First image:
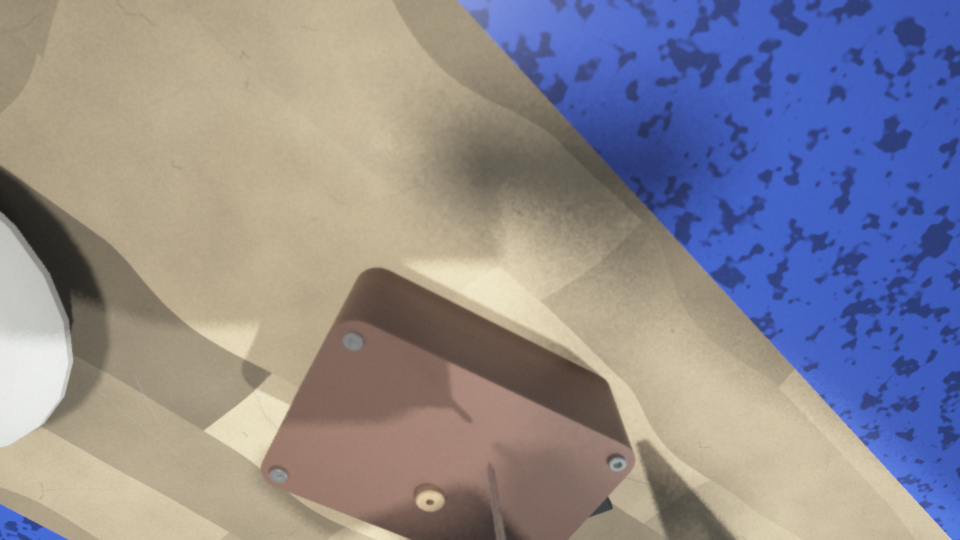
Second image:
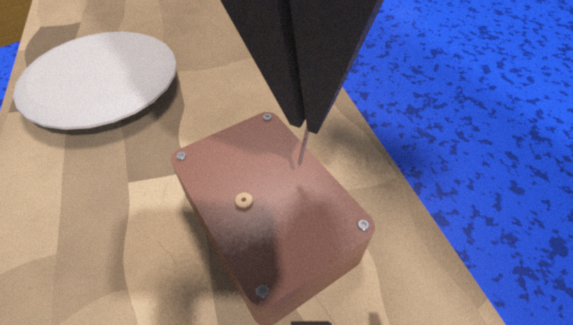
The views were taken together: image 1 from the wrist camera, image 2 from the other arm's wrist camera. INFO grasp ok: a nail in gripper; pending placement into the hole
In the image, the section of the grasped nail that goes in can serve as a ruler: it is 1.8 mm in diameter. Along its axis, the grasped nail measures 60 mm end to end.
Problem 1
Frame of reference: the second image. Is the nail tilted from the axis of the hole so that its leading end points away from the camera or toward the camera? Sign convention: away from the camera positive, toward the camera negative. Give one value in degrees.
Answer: -1
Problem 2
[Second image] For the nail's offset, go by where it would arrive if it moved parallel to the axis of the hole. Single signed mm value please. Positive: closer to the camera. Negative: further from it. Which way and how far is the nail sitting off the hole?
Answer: -10.4
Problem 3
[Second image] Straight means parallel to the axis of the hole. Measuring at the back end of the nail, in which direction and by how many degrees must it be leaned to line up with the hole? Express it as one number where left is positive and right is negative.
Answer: +7°
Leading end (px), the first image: x=489, y=462
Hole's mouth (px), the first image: x=430, y=502
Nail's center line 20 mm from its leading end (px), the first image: x=499, y=529
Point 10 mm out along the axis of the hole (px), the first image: x=426, y=534
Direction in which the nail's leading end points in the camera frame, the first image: [-0.09, -0.34, 0.94]
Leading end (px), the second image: x=299, y=166
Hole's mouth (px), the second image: x=243, y=199
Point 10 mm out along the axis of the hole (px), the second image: x=241, y=186
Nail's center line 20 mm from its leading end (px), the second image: x=306, y=133
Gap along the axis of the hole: 7.5 mm
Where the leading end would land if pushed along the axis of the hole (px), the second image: x=298, y=176
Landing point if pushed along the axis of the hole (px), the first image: x=488, y=440
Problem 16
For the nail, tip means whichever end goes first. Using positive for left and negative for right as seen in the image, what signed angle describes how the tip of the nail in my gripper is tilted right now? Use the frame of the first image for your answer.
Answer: 5°
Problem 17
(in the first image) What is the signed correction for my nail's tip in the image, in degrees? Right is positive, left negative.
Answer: 5°
